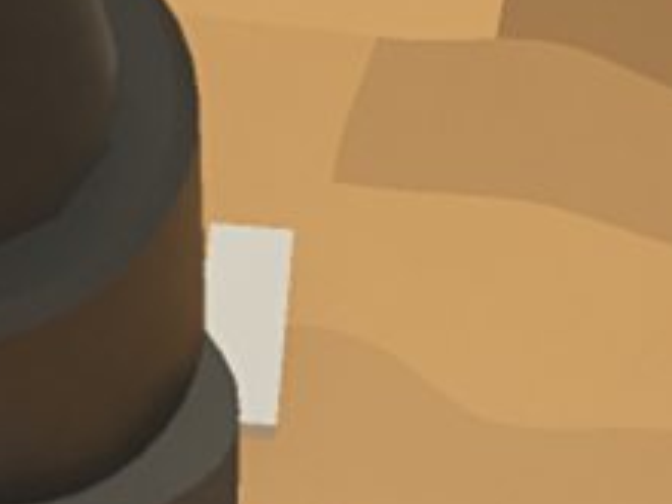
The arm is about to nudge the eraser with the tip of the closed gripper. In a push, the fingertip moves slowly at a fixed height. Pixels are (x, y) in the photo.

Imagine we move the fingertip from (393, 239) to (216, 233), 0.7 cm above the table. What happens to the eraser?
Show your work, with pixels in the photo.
In the photo, it goes mostly left.
The center of mass is at (242, 330).
The push's line passes above the center of mass.
Pushing left, above the center of mass, turns it counterclockwise.
Answer: It slides, and turns counterclockwise by about 30° (seen from above).
